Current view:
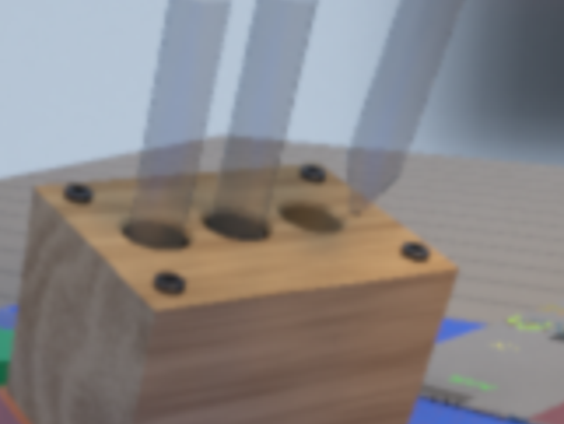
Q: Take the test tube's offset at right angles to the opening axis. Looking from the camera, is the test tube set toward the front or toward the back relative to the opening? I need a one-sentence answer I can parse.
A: It is set toward the front.

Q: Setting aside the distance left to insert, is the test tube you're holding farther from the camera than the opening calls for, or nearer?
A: Nearer

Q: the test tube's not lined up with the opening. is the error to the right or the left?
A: to the right

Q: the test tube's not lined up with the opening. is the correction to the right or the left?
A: to the left

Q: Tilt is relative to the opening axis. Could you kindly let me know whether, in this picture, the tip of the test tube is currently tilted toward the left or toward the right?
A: The tip is tilted toward the left.

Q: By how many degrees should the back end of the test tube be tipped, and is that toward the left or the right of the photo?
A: 4°, toward the left.

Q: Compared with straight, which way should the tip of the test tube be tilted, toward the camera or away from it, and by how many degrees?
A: Away from the camera, 9°
